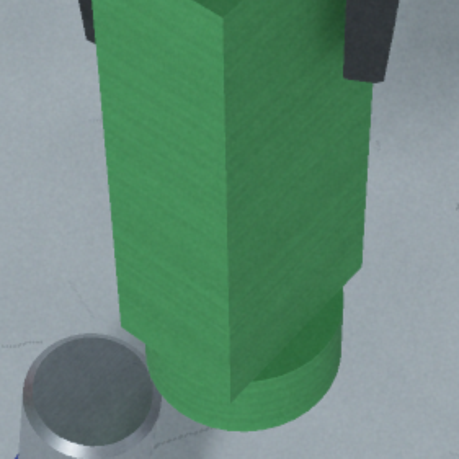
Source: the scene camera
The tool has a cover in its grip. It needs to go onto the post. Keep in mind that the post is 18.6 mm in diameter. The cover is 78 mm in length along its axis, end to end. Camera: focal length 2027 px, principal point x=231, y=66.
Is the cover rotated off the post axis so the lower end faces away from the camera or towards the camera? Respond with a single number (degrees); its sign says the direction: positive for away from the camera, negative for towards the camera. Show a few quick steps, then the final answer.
If it were straight, the cover would be seen about 29° from end-on
It's seen about 34° from end-on
Its top leans 34 - 29 = 5° away from the camera, so its lower end points towards the camera
=> -5

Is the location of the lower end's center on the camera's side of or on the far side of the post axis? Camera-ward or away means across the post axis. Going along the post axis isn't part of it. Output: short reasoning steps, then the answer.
Lower end at x=243, y=348, post at x=92, y=390
Gap along the axis ≈ 12.8 mm
Pushed straight on, it lands at x=232, y=393
Its miss has a component of 23.3 px away from the camera
Scale that way ≈ 6.75 px/mm
Offset = 23.3 / 6.75 = 3.5 mm
=> far side

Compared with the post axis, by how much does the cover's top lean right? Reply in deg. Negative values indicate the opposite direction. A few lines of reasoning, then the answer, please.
Lower end at x=243, y=348
50 mm back along its center line: x=240, y=91
If it were straight, that would be at x=297, y=134
The difference has a component of 63.2 px left
At about 9.08 px/mm, that's 63.2 / 9.08 = 7.0 mm
Its top leans asin(7.0 / 50) = 8° that way, so its lower end points right
=> -8

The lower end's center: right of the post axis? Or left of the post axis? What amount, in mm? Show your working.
Lower end at x=243, y=348, post at x=92, y=390
Gap along the axis ≈ 12.8 mm
Pushed straight on, it lands at x=232, y=393
Its miss has a component of 137.5 px right
Scale that way ≈ 7.48 px/mm
Offset = 137.5 / 7.48 = 18.4 mm
=> right, 18.4 mm
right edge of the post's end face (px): x=152, y=402
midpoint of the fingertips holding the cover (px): x=240, y=43
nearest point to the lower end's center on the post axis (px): x=98, y=345
